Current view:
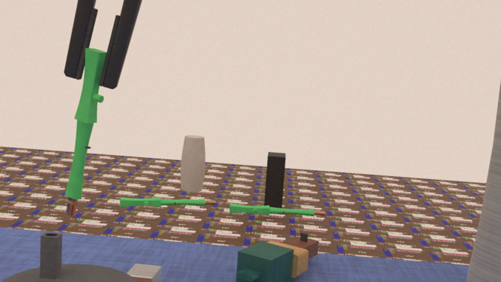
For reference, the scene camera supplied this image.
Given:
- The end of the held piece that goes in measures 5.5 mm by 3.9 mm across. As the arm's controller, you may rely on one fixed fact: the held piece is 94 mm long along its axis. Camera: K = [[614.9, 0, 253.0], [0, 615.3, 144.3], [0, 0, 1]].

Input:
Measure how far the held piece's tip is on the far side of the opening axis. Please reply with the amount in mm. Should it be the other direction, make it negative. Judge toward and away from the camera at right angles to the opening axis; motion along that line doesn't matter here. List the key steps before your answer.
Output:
Leading end at (70, 215), opening at (51, 234)
Gap along the axis ≈ 2.4 mm
Pushed straight in, it lands at (70, 219)
Its miss has a component of 14.9 px away from the camera
Scale that way ≈ 0.53 px/mm
Offset = 14.9 / 0.53 = 28.1 mm
Final answer: 28.1
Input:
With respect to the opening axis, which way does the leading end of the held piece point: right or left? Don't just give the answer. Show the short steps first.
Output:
Leading end at (70, 215)
50 mm back along its center line: (83, 130)
If it were straight, that would be at (72, 127)
The difference has a component of 11.3 px right
At about 1.9 px/mm, that's 11.3 / 1.9 = 5.9 mm
Its upper end leans asin(5.9 / 50) = 7° that way, so its leading end points left
Final answer: left
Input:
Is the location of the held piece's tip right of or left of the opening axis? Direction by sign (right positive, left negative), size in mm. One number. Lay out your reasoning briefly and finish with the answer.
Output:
Leading end at (70, 215), opening at (51, 234)
Gap along the axis ≈ 2.4 mm
Pushed straight in, it lands at (70, 219)
Its miss has a component of 18.3 px right
Scale that way ≈ 1.94 px/mm
Offset = 18.3 / 1.94 = 9.4 mm
Final answer: 9.4
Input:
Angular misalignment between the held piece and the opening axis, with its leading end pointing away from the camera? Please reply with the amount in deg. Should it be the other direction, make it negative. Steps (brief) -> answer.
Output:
If it were straight, the held piece would be seen about 74° from end-on
It's seen about 68° from end-on
Its upper end leans 74 - 68 = 6° towards the camera, so its leading end points away from the camera
Final answer: 6
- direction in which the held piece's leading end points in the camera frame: [-0.22, 0.95, 0.23]
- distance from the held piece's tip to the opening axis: 29.6 mm
